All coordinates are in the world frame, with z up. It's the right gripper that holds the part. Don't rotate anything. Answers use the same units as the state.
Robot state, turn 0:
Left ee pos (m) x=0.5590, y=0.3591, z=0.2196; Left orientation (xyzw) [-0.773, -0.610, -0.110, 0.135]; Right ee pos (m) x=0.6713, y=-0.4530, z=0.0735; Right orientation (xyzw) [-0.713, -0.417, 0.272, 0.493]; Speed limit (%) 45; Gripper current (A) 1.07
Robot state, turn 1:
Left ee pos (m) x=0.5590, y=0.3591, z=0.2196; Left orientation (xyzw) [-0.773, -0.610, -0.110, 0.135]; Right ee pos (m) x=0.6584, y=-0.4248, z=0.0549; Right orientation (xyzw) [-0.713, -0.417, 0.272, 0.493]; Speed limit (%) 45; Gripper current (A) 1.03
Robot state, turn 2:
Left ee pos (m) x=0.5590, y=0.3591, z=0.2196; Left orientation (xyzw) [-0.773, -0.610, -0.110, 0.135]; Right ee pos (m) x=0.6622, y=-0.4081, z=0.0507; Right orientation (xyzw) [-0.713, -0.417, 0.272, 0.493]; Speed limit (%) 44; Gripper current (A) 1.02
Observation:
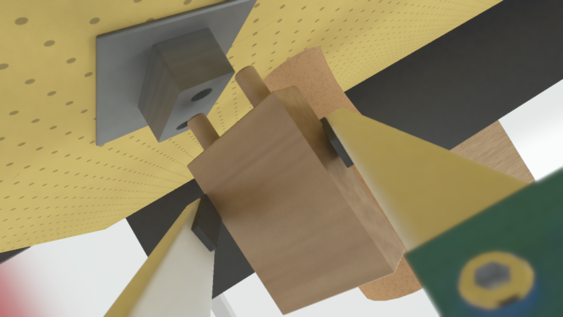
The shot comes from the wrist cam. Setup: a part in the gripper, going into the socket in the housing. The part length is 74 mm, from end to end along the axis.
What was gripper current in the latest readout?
1.02 A
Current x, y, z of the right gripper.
x=0.6622, y=-0.4081, z=0.0507
